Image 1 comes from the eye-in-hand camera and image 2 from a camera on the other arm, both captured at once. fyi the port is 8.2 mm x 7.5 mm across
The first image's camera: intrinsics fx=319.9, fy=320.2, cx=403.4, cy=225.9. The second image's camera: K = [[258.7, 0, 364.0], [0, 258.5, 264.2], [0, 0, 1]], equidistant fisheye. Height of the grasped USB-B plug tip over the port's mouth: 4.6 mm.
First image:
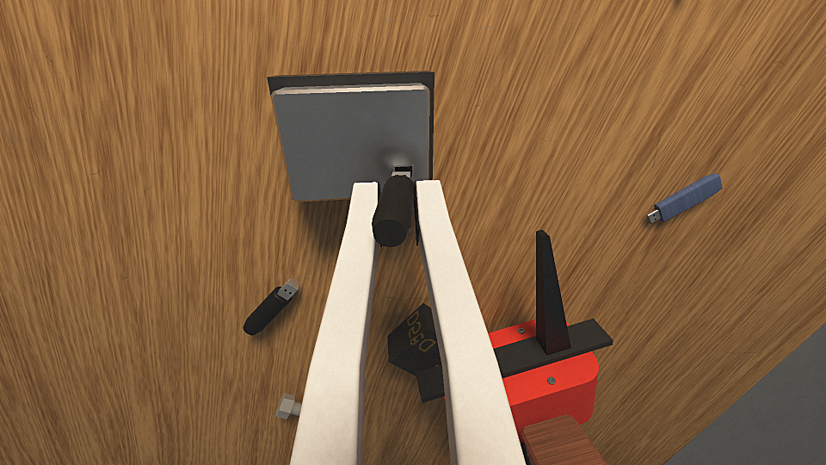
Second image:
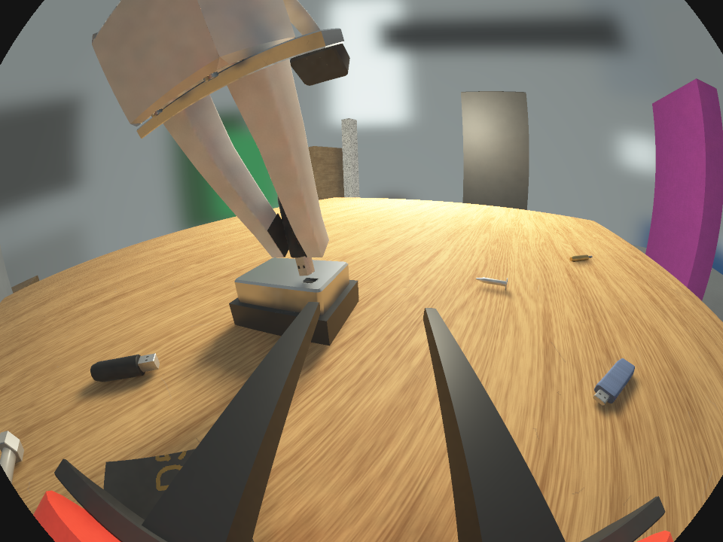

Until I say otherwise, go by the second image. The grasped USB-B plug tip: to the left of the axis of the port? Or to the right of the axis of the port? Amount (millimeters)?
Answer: Left, 1.5 mm

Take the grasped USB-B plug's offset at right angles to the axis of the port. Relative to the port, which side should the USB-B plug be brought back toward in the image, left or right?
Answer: Right
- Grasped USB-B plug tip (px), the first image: (401, 179)
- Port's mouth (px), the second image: (309, 280)
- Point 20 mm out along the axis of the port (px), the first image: (407, 189)
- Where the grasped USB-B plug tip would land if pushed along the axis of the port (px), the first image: (401, 176)
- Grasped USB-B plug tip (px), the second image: (306, 273)
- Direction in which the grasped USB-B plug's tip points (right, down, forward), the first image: [0.07, -0.46, 0.88]
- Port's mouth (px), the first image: (403, 174)
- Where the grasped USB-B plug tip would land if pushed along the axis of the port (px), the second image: (307, 280)
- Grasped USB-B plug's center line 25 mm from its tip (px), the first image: (396, 200)

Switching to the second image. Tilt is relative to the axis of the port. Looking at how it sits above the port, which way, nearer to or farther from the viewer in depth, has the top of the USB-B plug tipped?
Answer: Away from the viewer

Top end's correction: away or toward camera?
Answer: toward

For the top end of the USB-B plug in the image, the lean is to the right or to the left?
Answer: left

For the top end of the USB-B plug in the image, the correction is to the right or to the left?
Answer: right
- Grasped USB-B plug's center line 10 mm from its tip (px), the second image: (302, 258)
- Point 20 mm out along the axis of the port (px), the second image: (306, 248)

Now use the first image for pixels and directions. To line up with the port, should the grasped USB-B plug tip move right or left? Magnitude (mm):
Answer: Right, 1.4 mm

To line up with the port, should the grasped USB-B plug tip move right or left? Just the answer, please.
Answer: Right
